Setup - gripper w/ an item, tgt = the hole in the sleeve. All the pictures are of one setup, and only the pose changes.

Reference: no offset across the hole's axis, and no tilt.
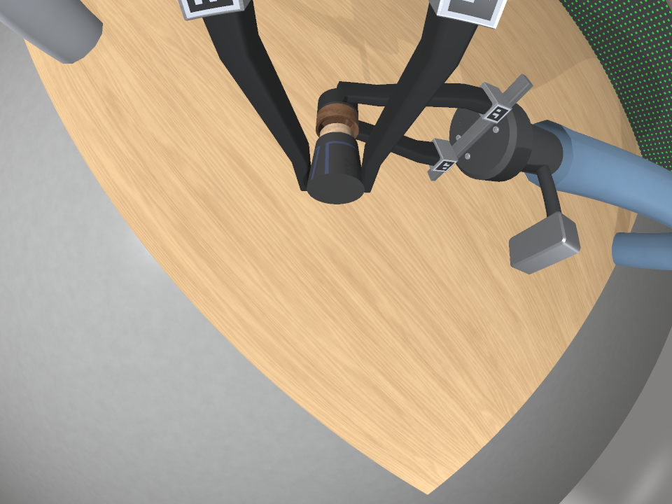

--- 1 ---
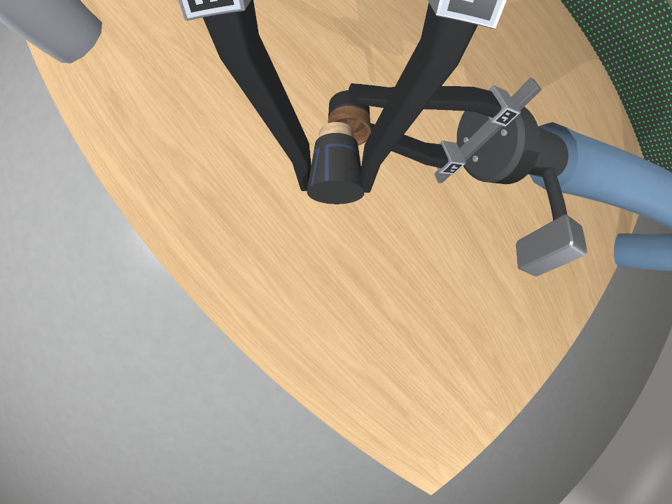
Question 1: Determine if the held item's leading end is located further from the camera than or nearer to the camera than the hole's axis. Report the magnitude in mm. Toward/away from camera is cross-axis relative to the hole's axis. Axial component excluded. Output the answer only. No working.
3.1 mm nearer

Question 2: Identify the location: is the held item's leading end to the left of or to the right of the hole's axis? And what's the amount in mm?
6.5 mm left

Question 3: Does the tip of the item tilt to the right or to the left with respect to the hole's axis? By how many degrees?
0 degrees
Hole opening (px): [349, 133]
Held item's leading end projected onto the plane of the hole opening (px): [336, 128]
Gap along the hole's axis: 2.3 mm
